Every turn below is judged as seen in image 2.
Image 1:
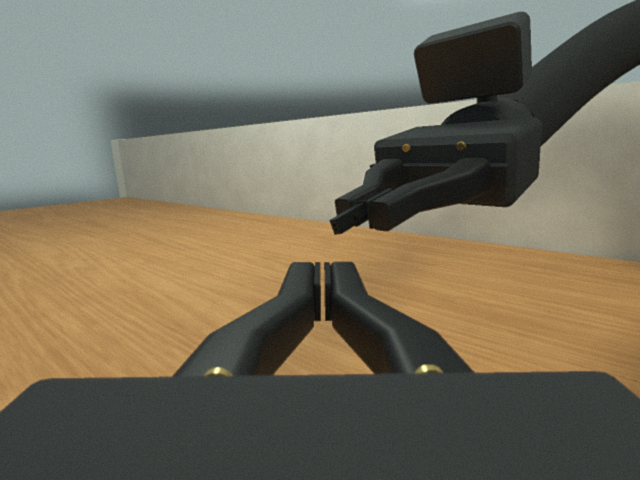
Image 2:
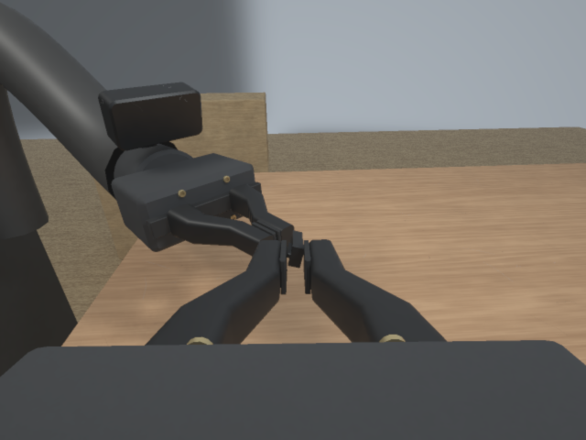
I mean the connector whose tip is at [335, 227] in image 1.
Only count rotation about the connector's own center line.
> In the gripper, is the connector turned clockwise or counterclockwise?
Clockwise
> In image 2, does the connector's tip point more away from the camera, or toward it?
Away
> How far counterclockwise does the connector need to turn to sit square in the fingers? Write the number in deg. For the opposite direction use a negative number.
+14
